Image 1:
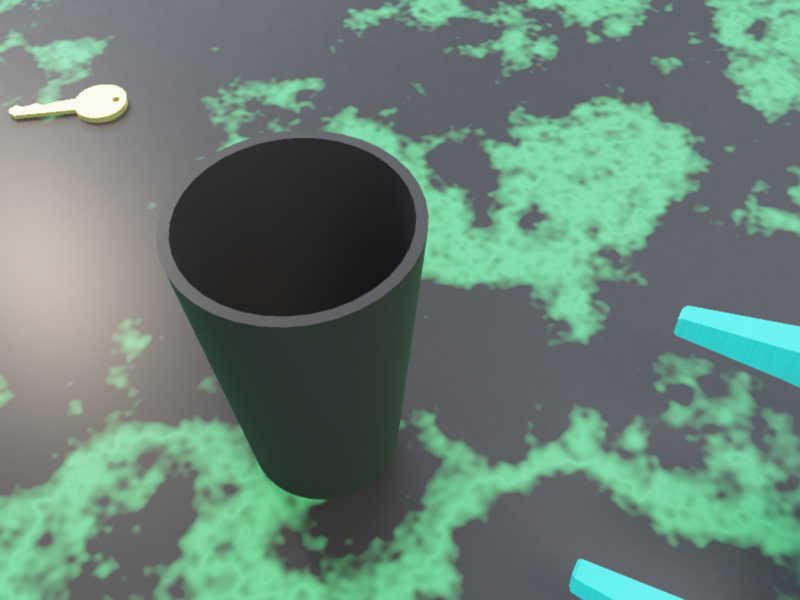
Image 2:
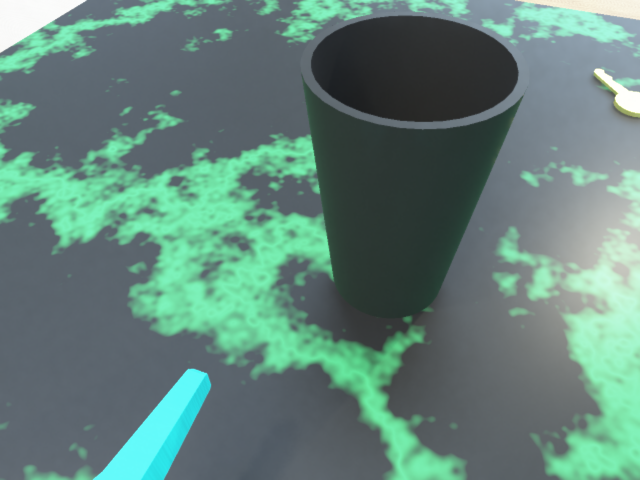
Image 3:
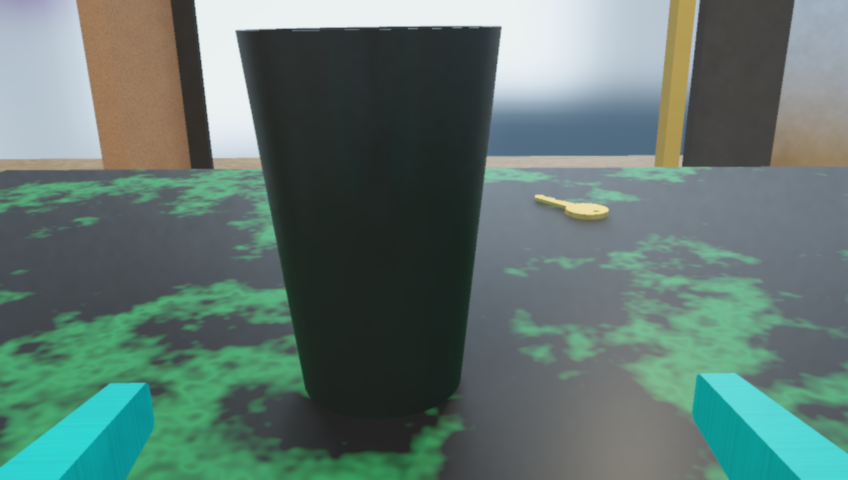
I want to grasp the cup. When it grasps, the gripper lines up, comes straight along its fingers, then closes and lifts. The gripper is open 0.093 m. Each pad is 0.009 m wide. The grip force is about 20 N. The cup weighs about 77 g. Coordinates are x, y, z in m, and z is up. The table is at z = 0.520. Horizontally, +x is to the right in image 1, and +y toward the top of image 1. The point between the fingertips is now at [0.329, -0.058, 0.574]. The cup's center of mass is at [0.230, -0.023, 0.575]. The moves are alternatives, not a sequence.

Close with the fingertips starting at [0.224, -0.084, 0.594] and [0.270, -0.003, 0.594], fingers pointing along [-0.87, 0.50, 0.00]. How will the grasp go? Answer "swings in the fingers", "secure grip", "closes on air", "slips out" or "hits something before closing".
slips out

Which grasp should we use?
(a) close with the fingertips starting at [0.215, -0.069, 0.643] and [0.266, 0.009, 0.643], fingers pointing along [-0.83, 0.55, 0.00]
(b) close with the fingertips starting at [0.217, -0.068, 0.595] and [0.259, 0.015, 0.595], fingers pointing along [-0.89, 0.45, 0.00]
(b)

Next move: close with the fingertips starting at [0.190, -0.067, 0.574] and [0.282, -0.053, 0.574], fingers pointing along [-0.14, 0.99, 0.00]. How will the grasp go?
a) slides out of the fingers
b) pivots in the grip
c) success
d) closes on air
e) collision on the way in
d
